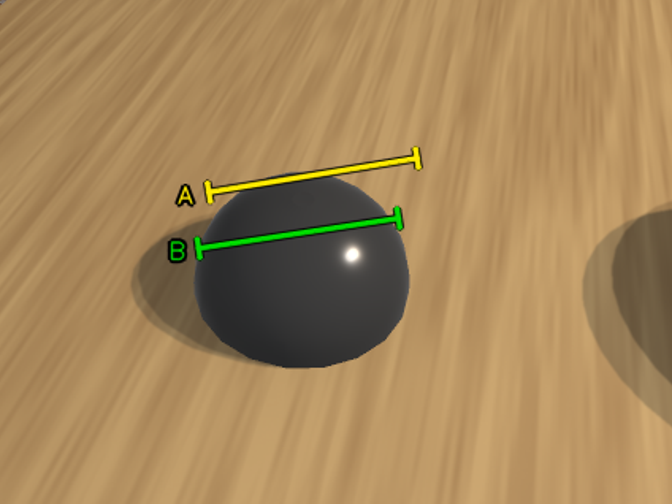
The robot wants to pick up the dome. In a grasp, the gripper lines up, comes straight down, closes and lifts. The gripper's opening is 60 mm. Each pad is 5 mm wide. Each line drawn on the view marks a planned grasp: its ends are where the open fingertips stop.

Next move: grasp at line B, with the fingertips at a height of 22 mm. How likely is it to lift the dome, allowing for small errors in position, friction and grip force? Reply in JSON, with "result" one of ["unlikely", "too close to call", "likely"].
{"result": "unlikely"}
